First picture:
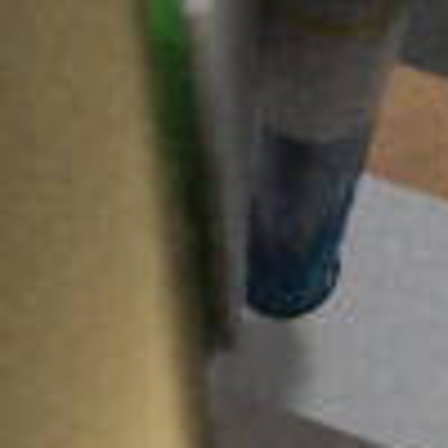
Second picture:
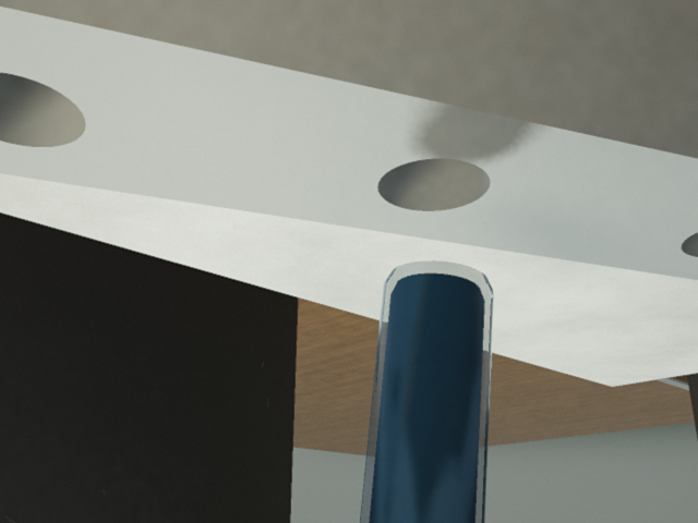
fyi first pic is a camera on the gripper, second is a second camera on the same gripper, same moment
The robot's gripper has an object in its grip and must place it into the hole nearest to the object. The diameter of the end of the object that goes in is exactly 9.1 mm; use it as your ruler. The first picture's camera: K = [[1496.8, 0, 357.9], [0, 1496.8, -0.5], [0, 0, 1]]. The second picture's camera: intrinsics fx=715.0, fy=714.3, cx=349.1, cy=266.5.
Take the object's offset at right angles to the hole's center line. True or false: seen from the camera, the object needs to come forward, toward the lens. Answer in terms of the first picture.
False
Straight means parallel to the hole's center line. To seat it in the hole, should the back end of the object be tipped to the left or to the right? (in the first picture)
left
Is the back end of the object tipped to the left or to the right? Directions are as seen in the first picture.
right
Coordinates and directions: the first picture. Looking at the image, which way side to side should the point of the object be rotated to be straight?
Right
